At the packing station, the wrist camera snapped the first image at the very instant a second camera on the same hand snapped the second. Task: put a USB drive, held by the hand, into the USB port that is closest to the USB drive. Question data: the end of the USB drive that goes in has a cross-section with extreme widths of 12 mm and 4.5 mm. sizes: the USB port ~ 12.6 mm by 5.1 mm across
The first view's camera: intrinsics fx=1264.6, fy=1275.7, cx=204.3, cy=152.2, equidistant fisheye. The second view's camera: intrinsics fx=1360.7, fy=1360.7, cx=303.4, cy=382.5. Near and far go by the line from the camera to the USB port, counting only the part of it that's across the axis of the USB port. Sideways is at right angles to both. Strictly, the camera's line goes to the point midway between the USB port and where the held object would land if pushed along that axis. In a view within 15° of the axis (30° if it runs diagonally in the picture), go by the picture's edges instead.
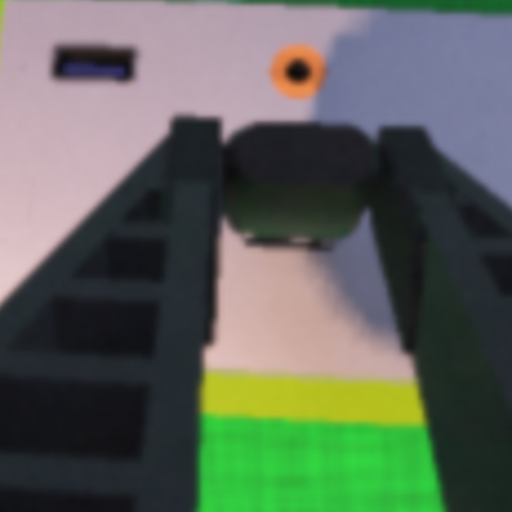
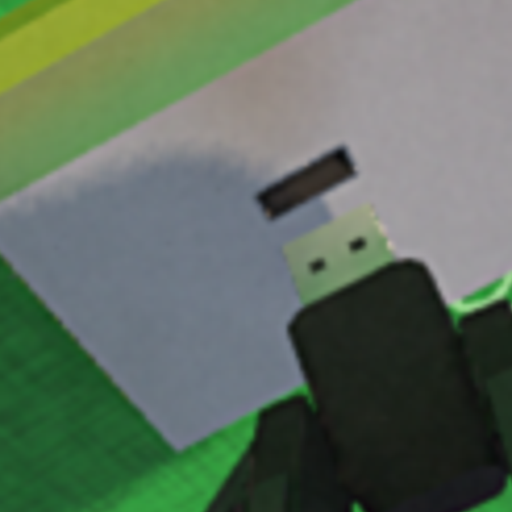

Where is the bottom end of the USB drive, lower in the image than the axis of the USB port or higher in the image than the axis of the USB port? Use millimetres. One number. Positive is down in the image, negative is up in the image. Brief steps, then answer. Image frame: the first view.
Tip at [288, 223], USB port at [290, 228]
Gap along the axis ≈ 11.3 mm
Pushed straight in, it lands at [289, 236]
Its miss has a component of 7.8 px down in the image
Scale that way ≈ 6.8 px/mm
Offset = 7.8 / 6.8 = 1.1 mm
Answer: 1.1
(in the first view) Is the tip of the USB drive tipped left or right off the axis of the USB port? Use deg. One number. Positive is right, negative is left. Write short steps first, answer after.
Tip at [288, 223]
30 mm back along its center line: [299, 175]
If it were straight, that would be at [284, 178]
The difference has a component of 14.8 px right
At about 8.74 px/mm, that's 14.8 / 8.74 = 1.7 mm
Its back end leans asin(1.7 / 30) = 3° that way, so its tip points left
Answer: -3
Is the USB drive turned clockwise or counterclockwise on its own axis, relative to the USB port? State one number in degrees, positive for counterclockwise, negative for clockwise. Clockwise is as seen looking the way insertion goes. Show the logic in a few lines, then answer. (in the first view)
Across its tip, its midline runs from [244, 221] to [331, 224]
Matched to the USB port, that would run from [244, 220] to [331, 225]
So it's rolled about 1° counterclockwise
Answer: 1
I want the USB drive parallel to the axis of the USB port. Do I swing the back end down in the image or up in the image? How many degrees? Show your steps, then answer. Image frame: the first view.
Tip at [288, 223]
30 mm back along its center line: [299, 175]
If it were straight, that would be at [284, 178]
The difference has a component of 2.7 px up in the image
At about 8.64 px/mm, that's 2.7 / 8.64 = 0.3 mm
Its back end leans asin(0.3 / 30) = 1° that way, so its tip points down in the image
Answer: 1 degree down
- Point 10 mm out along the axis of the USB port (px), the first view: [289, 216]
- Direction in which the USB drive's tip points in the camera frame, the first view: [0.02, 0.23, 0.97]
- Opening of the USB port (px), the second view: [305, 184]
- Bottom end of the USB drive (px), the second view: [331, 234]
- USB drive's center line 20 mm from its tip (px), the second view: [380, 353]
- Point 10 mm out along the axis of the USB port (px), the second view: [331, 233]
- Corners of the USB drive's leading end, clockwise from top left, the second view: [279, 246], [369, 199], [382, 222], [294, 268]
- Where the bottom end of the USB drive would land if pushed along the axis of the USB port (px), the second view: [302, 178]
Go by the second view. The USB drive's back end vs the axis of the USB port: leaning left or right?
Left
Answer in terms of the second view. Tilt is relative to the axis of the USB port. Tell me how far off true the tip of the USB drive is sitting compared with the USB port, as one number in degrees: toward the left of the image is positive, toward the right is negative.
-3°
